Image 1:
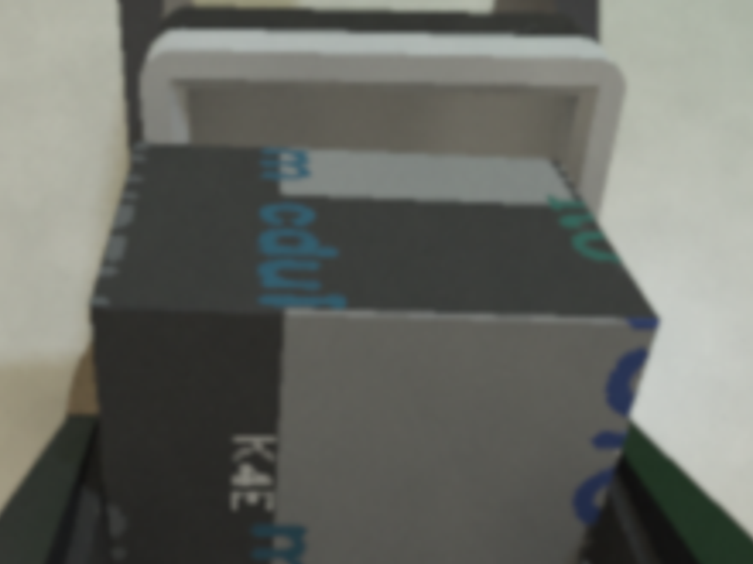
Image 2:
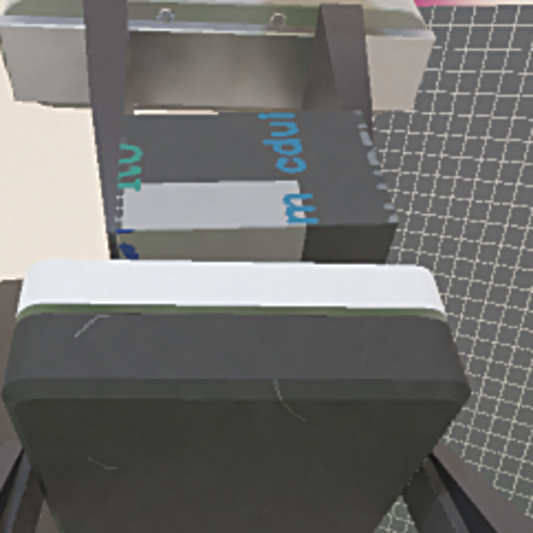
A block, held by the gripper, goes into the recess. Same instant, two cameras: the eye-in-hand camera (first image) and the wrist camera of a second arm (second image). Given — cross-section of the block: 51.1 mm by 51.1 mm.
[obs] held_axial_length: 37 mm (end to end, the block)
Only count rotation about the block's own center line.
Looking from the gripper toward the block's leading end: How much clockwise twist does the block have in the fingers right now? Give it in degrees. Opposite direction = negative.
+2
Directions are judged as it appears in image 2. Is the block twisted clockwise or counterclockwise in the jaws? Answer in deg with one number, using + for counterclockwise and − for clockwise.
+2
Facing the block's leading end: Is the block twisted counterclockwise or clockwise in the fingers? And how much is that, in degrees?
counterclockwise, 2°
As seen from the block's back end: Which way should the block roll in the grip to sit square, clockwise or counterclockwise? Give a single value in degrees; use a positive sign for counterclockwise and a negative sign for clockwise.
+2
